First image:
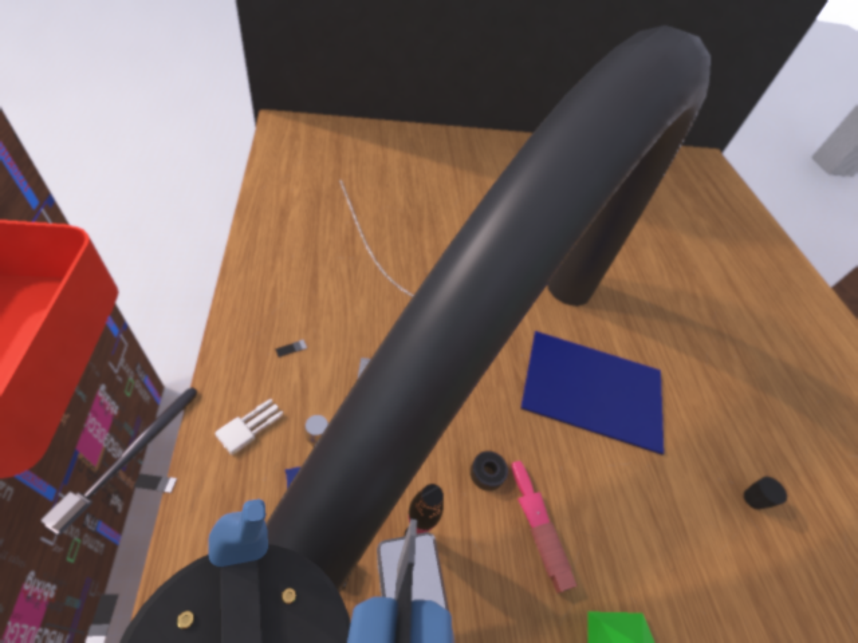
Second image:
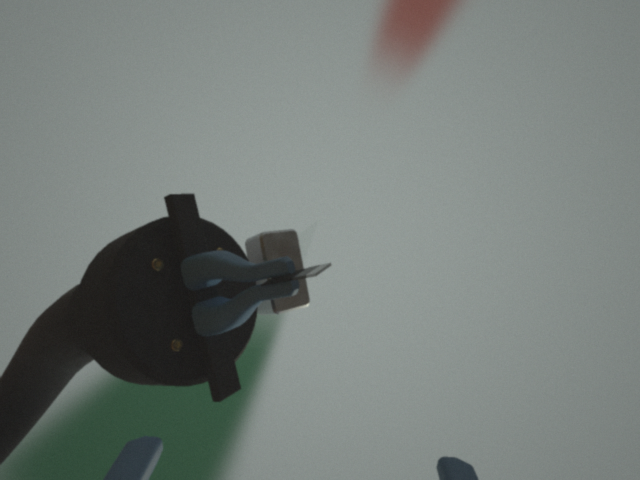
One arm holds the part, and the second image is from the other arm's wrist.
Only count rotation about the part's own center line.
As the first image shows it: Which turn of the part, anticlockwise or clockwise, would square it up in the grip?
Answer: Anticlockwise
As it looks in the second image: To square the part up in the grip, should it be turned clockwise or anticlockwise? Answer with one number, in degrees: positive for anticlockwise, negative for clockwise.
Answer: -10.6
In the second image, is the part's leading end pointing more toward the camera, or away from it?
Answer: Toward
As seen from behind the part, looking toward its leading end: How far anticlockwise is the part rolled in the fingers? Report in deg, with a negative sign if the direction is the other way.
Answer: -10.6
